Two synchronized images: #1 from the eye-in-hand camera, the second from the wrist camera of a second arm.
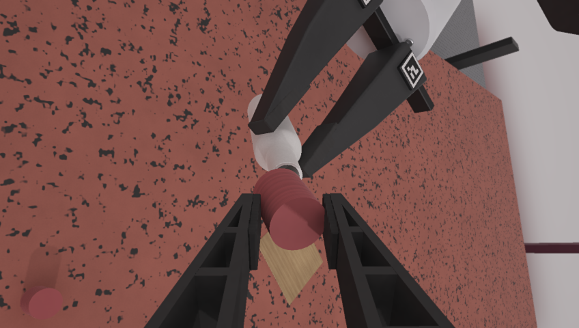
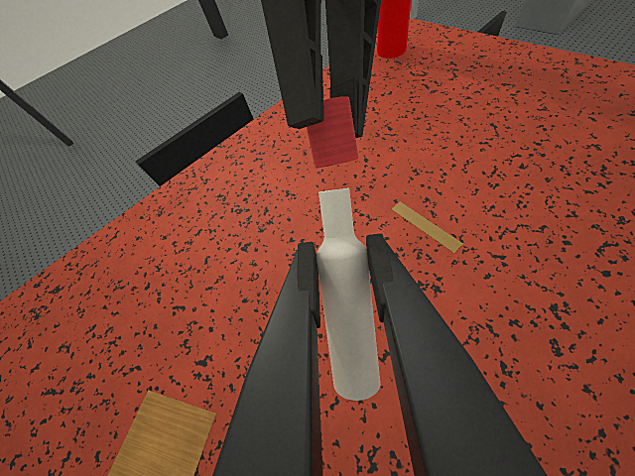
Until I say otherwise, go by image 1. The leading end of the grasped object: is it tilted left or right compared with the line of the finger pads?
Left

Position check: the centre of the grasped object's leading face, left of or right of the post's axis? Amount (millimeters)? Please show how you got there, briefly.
Leading end at (278,191), post at (286,177)
Gap along the axis ≈ 11.3 mm
Pushed straight on, it lands at (274,178)
Its miss has a component of 11.5 px left
Scale that way ≈ 2.46 px/mm
Offset = 11.5 / 2.46 = 4.7 mm
Answer: Left, 4.7 mm
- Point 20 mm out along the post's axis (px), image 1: (294,201)
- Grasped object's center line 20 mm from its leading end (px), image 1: (294,218)
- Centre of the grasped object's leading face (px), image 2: (336,163)
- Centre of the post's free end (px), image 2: (333,189)
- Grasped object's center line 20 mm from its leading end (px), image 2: (327,114)
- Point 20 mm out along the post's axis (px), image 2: (328,142)
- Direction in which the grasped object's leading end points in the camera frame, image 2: [0.21, 0.93, 0.30]
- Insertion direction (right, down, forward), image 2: [0.13, 0.98, 0.17]
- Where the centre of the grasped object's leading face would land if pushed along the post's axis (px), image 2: (339,189)
